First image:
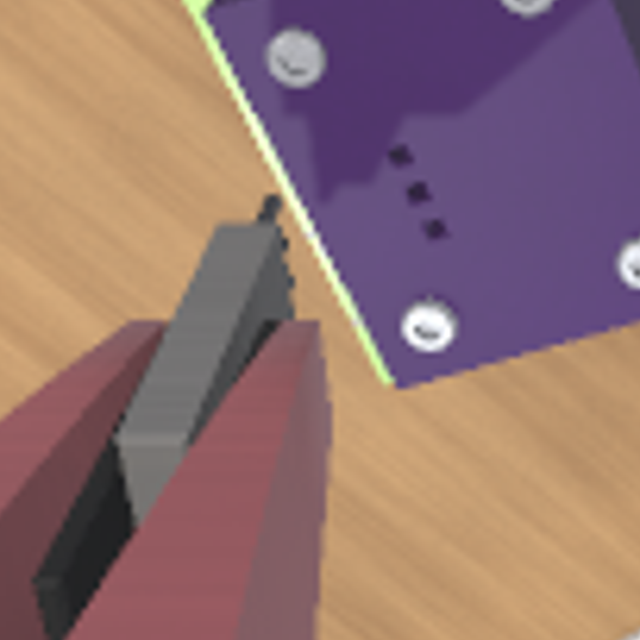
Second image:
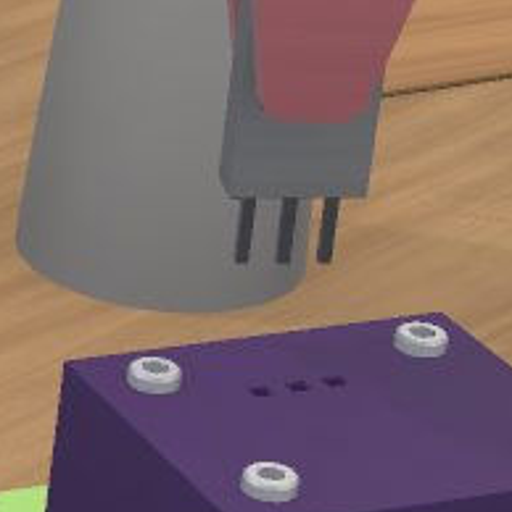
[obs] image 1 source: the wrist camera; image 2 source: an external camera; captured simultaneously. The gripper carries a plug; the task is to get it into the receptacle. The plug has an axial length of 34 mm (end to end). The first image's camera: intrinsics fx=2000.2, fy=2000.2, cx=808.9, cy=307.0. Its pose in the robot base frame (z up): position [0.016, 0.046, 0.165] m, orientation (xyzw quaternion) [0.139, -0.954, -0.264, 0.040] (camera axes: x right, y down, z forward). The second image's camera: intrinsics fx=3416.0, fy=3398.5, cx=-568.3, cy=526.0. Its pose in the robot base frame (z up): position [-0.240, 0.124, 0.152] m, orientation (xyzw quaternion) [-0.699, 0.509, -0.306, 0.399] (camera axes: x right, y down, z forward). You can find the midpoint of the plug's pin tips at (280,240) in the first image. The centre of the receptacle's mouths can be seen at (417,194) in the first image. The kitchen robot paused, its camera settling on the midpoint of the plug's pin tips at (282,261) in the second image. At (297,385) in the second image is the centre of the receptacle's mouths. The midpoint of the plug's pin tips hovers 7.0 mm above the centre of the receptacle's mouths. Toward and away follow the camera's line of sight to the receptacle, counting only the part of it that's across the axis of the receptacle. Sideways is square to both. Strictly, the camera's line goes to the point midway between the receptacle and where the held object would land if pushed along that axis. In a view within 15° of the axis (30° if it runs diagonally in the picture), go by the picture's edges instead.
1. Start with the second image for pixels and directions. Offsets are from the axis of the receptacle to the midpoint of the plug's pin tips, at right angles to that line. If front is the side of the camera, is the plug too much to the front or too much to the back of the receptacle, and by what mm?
Too much to the back, 9.1 mm.
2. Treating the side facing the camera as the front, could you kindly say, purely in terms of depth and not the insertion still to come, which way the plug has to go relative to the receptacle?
Toward the front
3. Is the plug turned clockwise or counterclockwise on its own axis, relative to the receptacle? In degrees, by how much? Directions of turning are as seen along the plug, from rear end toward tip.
18 deg clockwise
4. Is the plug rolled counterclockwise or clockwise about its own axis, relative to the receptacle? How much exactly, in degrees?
18 deg clockwise
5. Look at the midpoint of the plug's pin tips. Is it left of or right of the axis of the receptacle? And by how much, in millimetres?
2.9 mm left
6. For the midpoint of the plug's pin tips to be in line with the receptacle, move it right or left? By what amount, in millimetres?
2.9 mm right
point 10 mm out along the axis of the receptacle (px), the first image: (396,255)
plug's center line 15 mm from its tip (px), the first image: (236,347)
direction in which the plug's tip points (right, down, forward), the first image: [-0.01, -0.54, 0.84]
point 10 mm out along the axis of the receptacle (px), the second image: (315,278)
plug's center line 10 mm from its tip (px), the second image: (296,153)
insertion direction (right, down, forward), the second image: [-0.02, 0.87, 0.50]
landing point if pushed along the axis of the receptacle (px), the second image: (270,335)
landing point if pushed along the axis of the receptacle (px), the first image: (300,198)
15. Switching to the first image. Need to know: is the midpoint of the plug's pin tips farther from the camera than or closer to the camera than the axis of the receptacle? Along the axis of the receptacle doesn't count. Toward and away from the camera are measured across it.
farther
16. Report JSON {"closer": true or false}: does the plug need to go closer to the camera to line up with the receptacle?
{"closer": true}
